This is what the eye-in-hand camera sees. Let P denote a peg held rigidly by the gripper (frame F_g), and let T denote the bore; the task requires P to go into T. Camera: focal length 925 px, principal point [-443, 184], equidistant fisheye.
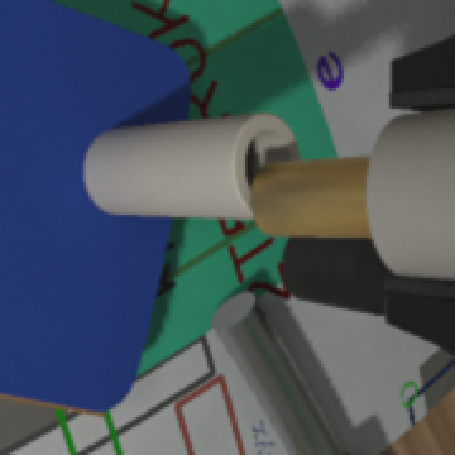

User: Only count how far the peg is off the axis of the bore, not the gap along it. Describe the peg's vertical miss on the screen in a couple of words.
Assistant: Too far down
